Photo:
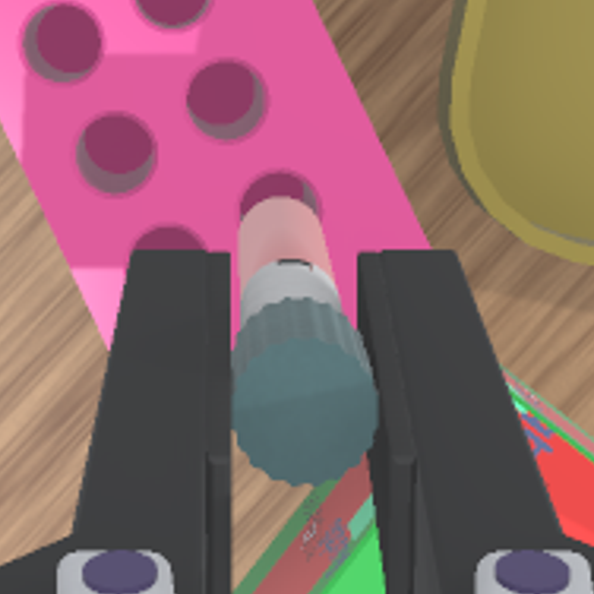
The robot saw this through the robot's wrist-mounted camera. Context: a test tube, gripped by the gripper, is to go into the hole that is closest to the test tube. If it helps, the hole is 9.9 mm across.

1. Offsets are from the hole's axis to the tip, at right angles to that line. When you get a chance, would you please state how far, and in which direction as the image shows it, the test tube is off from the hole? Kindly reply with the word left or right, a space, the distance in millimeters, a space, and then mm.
left 2 mm
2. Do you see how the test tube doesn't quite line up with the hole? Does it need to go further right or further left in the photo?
It needs to go further right.
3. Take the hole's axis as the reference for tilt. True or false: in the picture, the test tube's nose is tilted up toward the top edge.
True
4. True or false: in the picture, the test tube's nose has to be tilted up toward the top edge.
False
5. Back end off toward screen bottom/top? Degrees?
Toward screen bottom, 4°
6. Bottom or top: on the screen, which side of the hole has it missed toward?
top
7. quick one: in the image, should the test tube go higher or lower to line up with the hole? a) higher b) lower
b
